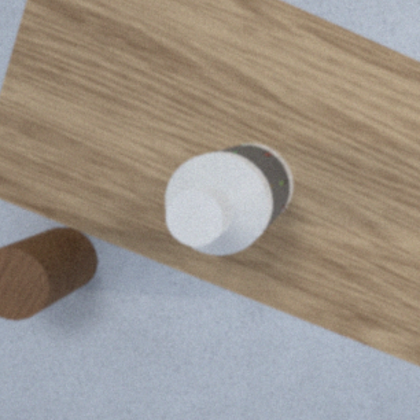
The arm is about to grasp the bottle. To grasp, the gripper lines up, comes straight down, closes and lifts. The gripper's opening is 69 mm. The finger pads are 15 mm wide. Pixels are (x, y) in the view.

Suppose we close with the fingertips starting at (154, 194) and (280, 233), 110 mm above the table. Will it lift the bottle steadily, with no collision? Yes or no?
Yes
